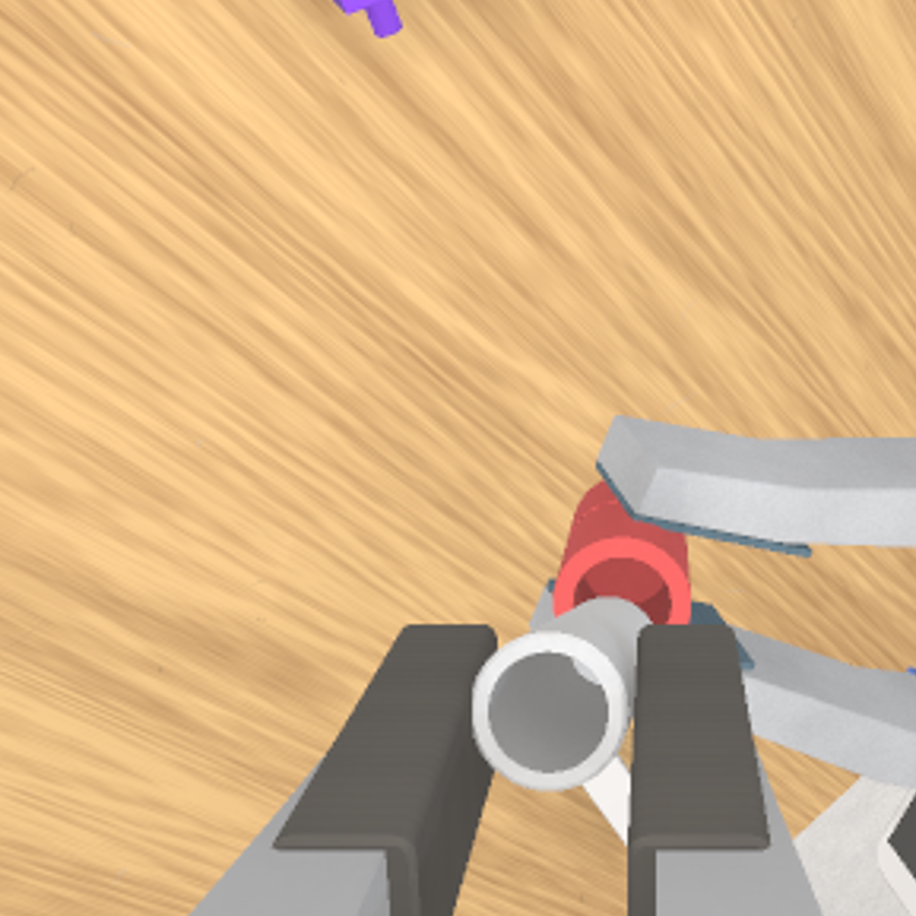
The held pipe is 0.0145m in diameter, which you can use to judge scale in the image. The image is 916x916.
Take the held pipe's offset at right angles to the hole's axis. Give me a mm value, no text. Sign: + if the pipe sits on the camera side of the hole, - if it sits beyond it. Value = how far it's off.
-2.1
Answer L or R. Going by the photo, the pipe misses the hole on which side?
L
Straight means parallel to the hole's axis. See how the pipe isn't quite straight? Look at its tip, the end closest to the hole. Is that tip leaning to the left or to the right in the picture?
Right
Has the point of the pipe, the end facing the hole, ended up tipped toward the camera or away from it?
Away from it
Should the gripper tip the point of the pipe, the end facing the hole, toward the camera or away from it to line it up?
Toward the camera
